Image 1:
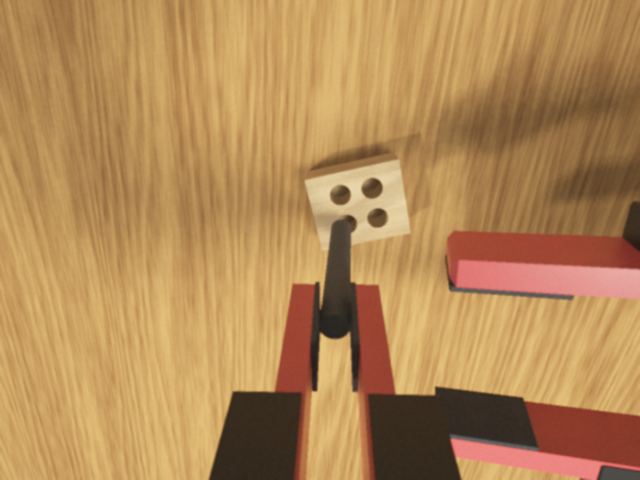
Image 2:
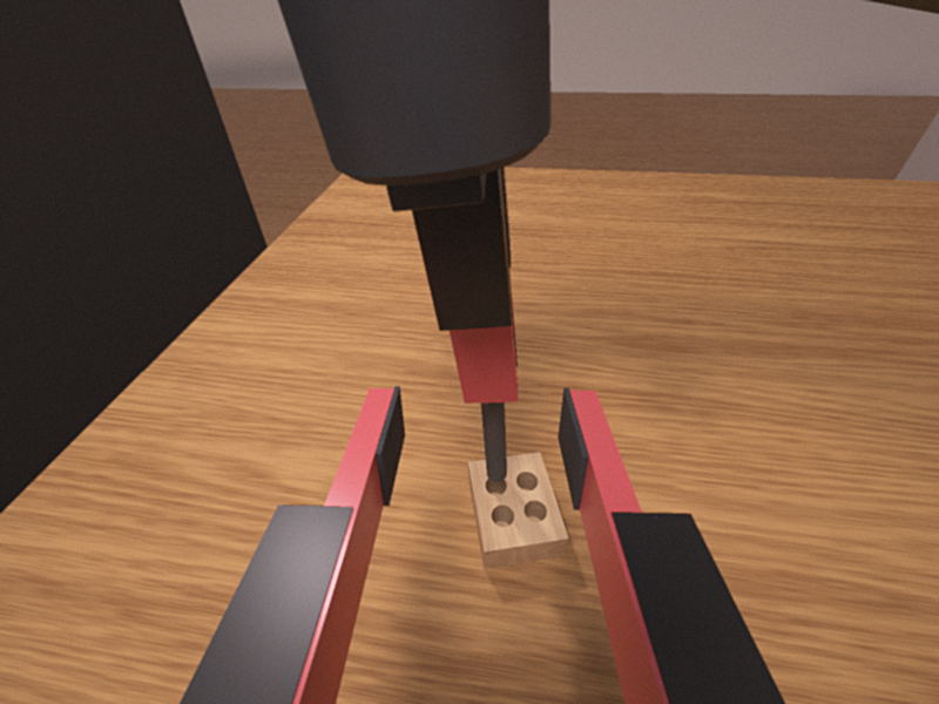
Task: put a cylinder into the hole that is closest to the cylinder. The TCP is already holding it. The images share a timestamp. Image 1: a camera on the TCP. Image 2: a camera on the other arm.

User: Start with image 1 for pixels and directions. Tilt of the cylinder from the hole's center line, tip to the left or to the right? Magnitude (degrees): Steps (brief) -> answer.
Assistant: Tip at (341, 228)
50 mm back along its center line: (337, 276)
If it were straight, that would be at (342, 270)
The difference has a component of 5.0 px to the left
At about 2.28 px/mm, that's 5.0 / 2.28 = 2.2 mm
Its tail end leans asin(2.2 / 50) = 3° that way, so its tip points to the right
So: Right, 3 degrees

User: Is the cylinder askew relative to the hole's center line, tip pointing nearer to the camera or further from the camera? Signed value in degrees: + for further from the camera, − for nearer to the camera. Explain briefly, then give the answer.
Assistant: Tip at (341, 228)
50 mm back along its center line: (337, 276)
If it were straight, that would be at (342, 270)
The difference has a component of 6.4 px further from the camera
At about 2.03 px/mm, that's 6.4 / 2.03 = 3.2 mm
Its tail end leans asin(3.2 / 50) = 4° that way, so its tip points nearer to the camera
So: -4

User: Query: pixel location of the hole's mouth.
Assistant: (346, 224)

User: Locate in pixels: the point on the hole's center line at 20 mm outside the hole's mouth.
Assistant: (347, 237)

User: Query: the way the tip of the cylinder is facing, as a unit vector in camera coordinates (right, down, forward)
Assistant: [0.08, -0.45, 0.89]

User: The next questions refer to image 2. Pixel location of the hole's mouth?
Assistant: (496, 485)

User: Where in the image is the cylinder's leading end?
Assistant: (496, 472)

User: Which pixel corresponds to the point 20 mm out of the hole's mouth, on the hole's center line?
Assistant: (497, 465)

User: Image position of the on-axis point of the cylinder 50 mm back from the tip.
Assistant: (493, 411)

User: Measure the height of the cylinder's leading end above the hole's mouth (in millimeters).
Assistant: 7.4 mm

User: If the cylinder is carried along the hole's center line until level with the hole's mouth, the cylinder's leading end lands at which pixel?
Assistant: (496, 480)

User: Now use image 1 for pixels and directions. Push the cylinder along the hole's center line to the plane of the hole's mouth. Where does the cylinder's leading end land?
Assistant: (341, 224)
